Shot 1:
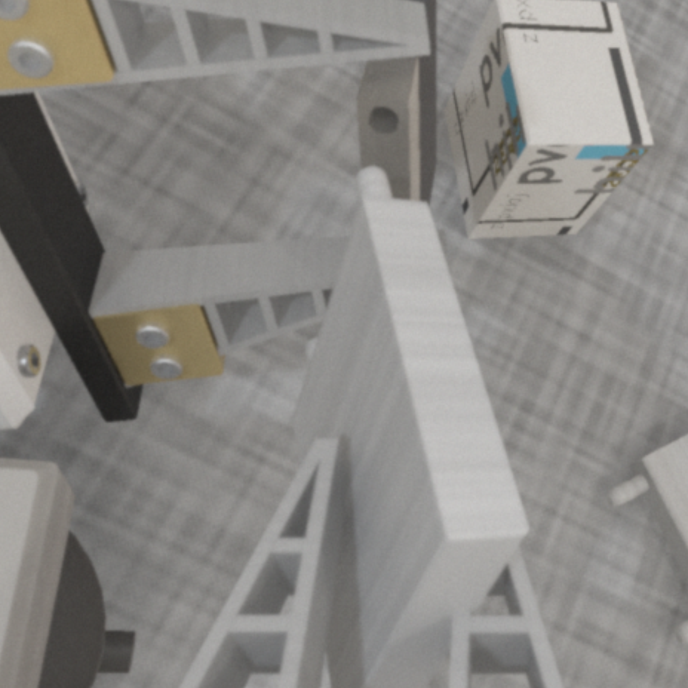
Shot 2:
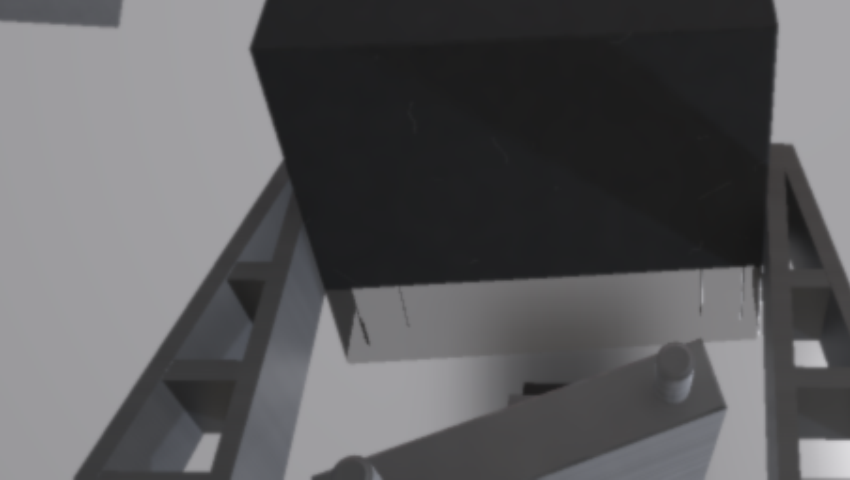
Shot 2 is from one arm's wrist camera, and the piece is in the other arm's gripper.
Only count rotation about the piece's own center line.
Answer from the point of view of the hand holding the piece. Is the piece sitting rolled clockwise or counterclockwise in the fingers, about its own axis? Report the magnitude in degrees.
Clockwise, 20.2°

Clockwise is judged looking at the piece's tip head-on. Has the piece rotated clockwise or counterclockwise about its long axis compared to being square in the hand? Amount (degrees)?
Counterclockwise, 20.2°

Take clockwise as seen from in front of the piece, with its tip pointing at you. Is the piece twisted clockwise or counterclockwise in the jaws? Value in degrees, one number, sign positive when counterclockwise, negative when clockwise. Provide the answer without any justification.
20.2
